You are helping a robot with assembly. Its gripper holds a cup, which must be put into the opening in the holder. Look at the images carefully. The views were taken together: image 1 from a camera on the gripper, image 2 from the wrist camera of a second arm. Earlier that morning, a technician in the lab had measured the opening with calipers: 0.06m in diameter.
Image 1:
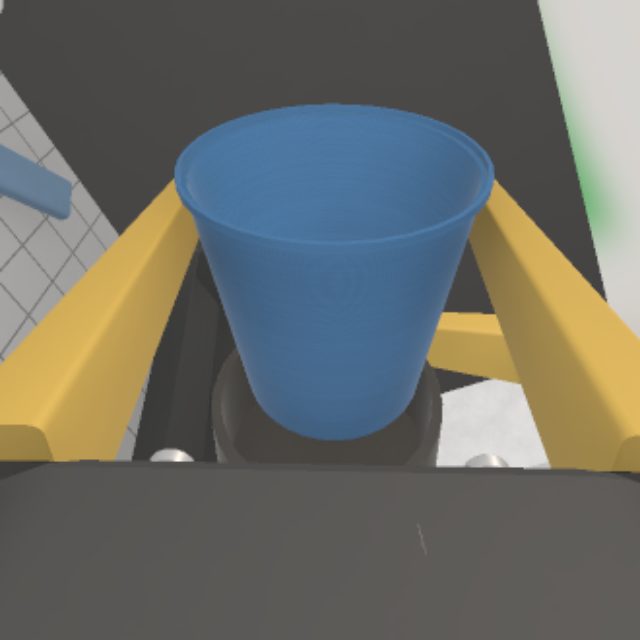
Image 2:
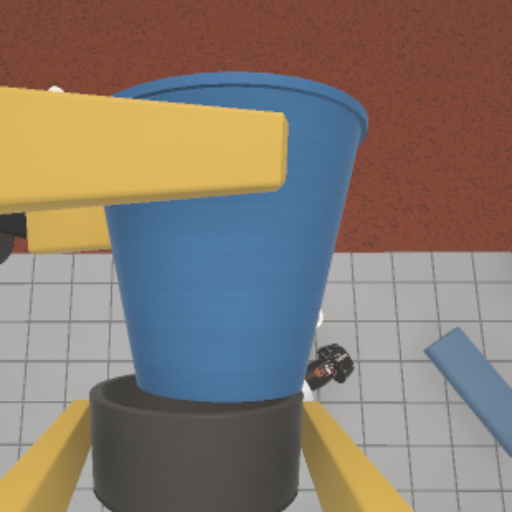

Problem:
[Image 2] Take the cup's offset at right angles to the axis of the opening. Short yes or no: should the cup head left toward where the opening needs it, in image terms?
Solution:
Yes

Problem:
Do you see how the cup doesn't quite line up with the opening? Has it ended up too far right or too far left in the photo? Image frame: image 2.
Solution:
It's ended up too far right.

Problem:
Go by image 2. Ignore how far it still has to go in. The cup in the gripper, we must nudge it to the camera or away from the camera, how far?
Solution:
Away from the camera, 2.0 mm.
